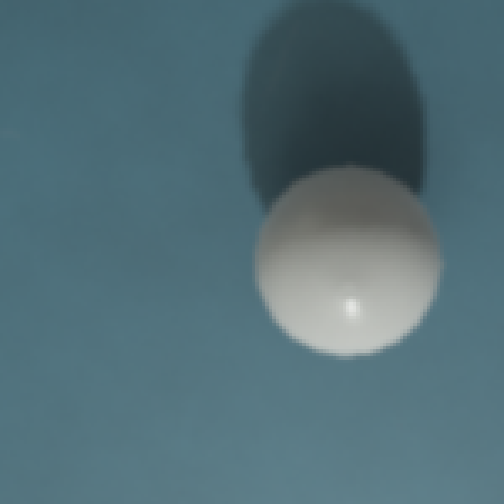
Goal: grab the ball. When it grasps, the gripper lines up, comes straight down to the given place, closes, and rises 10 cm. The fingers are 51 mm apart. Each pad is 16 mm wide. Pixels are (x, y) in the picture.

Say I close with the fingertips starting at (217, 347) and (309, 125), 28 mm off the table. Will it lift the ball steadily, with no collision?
No
